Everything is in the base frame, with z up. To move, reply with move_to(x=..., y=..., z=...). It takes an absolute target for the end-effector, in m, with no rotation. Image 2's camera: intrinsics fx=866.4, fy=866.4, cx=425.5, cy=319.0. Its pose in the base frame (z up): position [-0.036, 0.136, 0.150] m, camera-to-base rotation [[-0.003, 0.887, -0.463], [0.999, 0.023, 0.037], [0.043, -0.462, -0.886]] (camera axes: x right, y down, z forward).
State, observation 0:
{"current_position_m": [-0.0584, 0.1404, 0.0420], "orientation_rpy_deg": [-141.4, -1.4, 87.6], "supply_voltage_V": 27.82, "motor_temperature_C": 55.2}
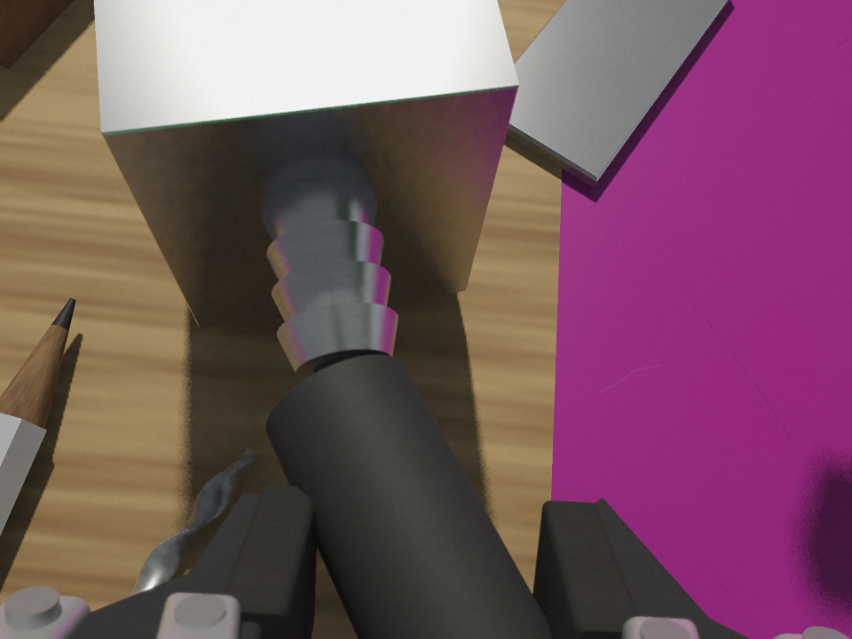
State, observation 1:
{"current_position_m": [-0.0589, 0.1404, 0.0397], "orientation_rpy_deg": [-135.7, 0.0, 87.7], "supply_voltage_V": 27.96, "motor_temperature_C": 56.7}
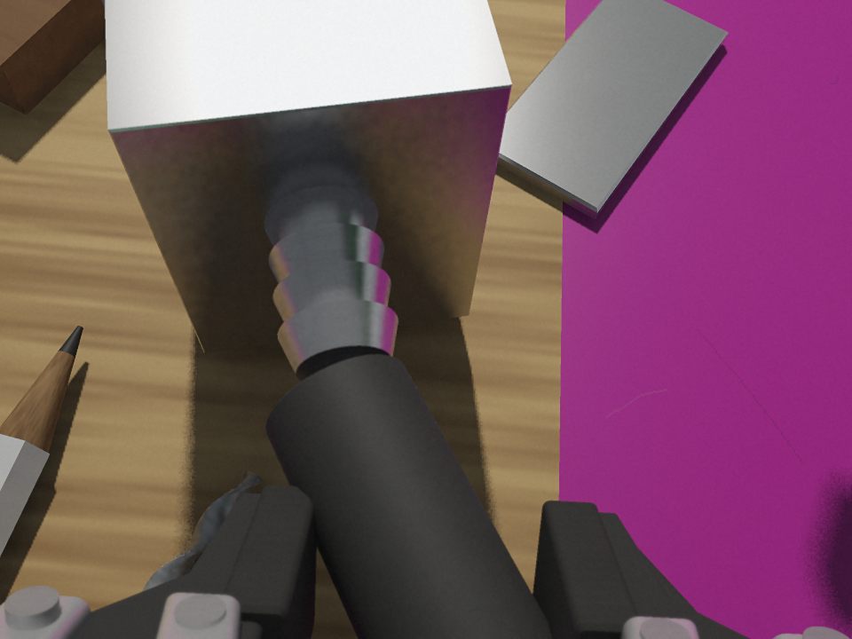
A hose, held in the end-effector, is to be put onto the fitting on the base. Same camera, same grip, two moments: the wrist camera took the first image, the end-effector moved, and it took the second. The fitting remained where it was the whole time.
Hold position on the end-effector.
move_to(x=-0.0589, y=0.1404, z=0.0397)
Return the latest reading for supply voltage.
27.96 V
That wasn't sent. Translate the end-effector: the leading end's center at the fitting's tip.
move_to(x=-0.0621, y=0.1414, z=0.0431)
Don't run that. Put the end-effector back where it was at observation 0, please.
move_to(x=-0.0584, y=0.1404, z=0.0420)
